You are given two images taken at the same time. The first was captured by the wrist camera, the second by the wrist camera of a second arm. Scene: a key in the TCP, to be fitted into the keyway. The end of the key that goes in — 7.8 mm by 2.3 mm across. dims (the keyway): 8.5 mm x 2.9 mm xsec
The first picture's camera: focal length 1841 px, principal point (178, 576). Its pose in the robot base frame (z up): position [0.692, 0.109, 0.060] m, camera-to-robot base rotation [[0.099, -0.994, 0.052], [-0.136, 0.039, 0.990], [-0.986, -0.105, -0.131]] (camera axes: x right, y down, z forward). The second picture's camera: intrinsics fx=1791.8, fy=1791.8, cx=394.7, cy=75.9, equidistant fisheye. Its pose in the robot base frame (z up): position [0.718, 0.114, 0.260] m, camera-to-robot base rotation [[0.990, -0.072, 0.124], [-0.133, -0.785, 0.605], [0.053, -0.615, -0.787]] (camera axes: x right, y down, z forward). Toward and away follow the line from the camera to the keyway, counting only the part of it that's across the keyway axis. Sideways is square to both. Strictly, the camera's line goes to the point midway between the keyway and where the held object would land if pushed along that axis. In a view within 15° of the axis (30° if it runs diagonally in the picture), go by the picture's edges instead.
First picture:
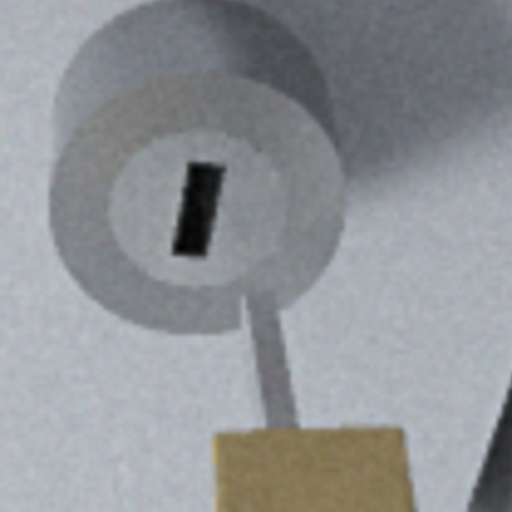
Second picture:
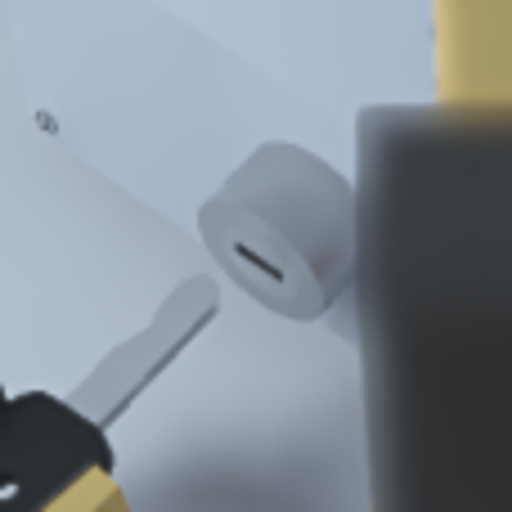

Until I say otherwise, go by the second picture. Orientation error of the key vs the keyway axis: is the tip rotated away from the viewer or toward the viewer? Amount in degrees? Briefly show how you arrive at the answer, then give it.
If it were straight, the key would be seen about 67° from end-on
It's seen about 70° from end-on
Its back end leans 70 - 67 = 3° away from the viewer, so its tip points toward the viewer
So: Toward, 3 deg

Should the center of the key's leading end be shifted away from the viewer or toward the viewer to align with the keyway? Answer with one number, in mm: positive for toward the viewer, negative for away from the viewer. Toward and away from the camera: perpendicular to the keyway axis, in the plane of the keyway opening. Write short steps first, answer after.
The second picture: tip at (210, 280), keyway at (259, 262)
The first picture: tip at (255, 311), keyway at (198, 210)
Let g be the gap along the axis, d the offset away from the second picture's camera, and s the offset to the right in the second picture
s ≈ -3.2 mm
In the second picture it looks 6.9 mm out along the axis: 0.91 g + 0.41 d = 6.9
In the first picture it looks 3.9 mm across the axis (right is positive): 0.81 d + 0.58 s = 3.9
Solving: g = 4.4 mm, d = 7.1 mm
So: +7.1

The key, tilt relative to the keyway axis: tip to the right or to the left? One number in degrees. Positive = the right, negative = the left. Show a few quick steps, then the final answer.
Tip at (210, 280)
30 mm back along its center line: (71, 425)
If it were straight, that would be at (73, 423)
The difference has a component of 0.8 px to the left
At about 7.19 px/mm, that's 0.8 / 7.19 = 0.1 mm
Its back end leans asin(0.1 / 30) = 0° that way
So: 0

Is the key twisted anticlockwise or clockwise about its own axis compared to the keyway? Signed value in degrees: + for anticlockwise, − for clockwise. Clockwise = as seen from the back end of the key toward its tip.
+11

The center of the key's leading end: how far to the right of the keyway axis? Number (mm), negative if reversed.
-3.2

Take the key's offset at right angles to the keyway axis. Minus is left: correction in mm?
3.2 mm
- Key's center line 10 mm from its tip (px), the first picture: (268, 389)
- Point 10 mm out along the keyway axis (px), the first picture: (203, 280)
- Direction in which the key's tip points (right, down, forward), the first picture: [-0.07, -0.68, 0.73]
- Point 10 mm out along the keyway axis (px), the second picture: (215, 309)
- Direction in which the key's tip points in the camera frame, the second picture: [0.61, -0.63, 0.48]
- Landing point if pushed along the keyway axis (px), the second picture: (229, 261)
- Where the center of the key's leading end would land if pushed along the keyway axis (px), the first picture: (252, 281)
